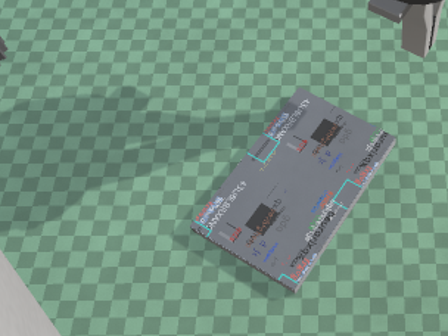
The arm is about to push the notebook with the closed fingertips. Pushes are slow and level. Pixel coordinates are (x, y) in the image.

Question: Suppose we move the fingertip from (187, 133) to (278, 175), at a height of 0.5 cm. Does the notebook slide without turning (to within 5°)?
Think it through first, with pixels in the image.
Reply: In the image, it goes mostly right.
The center of mass is at (297, 183).
The push's line passes through the center of mass.
Pushing right, through the center of mass, slides it with almost no turn.
Answer: Yes.
